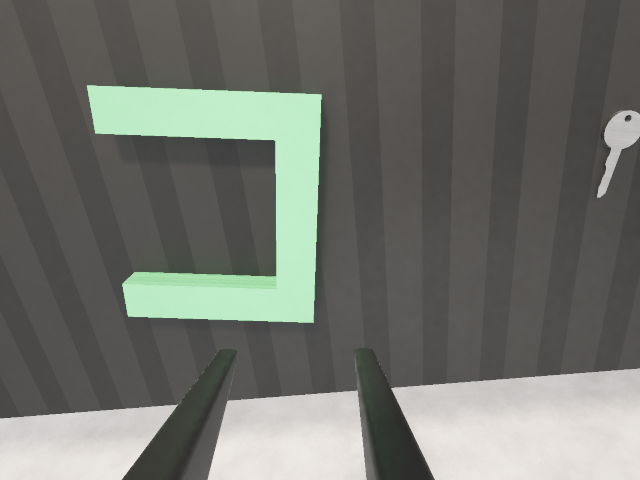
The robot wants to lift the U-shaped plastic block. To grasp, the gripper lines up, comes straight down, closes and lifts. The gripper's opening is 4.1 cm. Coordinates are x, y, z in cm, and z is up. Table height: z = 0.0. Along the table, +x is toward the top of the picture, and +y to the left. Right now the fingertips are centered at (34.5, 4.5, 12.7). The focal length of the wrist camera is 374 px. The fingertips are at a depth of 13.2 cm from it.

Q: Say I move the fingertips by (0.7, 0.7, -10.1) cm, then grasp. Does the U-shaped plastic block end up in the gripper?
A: No
